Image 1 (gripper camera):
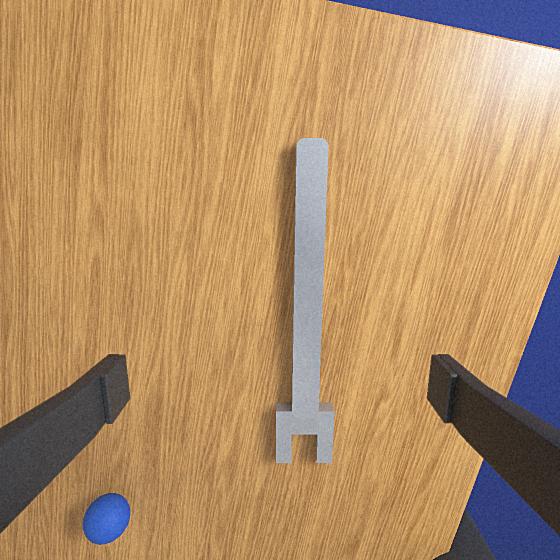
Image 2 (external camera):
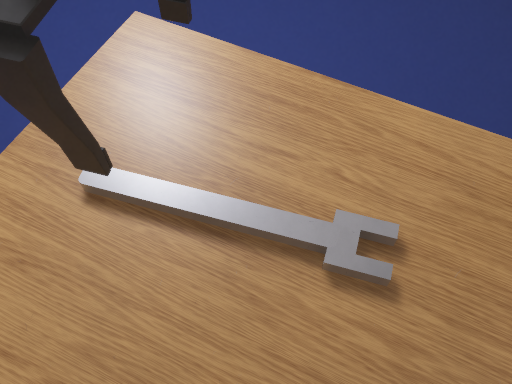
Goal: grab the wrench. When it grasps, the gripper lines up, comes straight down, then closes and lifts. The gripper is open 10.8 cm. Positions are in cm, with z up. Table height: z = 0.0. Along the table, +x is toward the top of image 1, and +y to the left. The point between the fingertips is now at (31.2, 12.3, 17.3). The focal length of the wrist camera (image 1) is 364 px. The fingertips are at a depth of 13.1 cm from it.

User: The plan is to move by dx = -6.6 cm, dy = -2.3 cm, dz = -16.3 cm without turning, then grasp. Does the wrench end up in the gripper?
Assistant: Yes

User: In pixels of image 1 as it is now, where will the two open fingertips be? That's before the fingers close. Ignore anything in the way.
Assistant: (242, 350) and (370, 350)

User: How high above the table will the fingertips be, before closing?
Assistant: 1.1 cm
